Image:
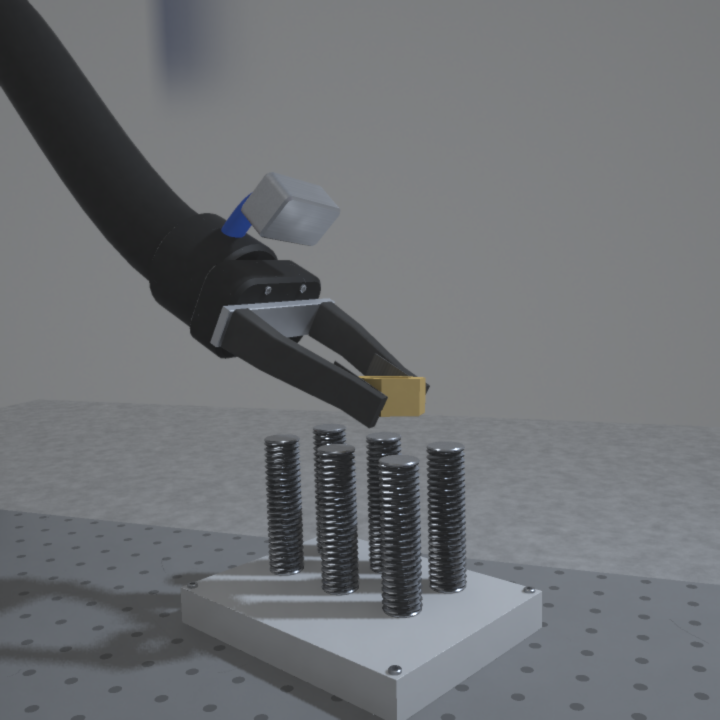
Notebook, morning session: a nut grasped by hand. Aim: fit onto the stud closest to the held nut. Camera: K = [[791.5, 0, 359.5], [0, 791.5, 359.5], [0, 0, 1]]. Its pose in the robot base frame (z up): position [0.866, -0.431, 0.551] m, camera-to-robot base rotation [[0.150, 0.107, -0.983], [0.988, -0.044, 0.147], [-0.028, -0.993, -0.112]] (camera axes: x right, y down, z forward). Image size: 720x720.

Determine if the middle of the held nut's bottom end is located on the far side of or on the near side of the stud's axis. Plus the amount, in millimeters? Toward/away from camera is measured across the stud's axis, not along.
Hard to tell from this view: somewhere between 5.0 mm to the near side and 5.0 mm to the far side. A closer look or another angle would help.
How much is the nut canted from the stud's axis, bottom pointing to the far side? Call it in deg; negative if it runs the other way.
-5.1
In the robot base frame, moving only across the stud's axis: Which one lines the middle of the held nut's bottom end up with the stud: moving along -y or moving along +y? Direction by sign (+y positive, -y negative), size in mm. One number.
4.7
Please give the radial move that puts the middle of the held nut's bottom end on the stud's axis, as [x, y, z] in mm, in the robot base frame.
[3.6, 4.7, 0.0]
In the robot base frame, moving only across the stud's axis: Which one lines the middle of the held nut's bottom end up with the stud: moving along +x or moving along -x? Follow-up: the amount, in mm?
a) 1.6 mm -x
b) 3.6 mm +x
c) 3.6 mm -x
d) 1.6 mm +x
b
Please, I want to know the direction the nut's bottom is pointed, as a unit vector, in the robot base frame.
[0.08, -0.05, -1.00]
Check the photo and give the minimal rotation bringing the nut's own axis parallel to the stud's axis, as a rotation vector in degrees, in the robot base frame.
[3, 5, 0]
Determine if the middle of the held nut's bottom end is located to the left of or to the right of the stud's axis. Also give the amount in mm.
left, 5.2 mm
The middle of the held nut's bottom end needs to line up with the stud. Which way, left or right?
right
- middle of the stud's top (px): (398, 459)
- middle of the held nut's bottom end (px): (388, 413)
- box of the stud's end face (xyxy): [379, 454, 418, 463]
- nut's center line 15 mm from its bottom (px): (389, 386)
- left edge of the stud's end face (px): (379, 459)
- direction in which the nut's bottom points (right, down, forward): [-0.01, 1.00, 0.02]
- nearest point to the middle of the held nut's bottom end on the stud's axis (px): (397, 414)
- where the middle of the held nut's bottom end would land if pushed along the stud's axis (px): (389, 458)
